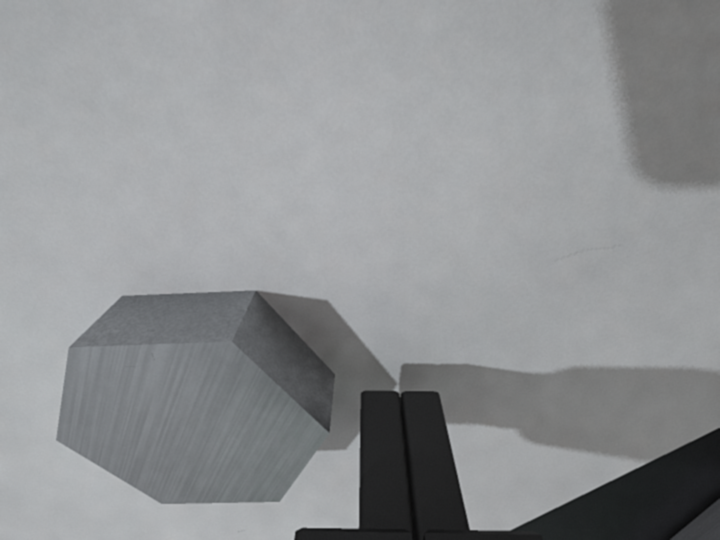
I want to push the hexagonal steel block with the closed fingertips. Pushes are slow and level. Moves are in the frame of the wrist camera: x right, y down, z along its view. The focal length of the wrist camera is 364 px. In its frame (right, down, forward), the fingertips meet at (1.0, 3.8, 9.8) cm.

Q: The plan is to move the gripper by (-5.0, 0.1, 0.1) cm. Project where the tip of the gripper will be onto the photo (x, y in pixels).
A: (215, 411)

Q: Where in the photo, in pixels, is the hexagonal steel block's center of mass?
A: (205, 404)

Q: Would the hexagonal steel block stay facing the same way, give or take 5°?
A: Yes
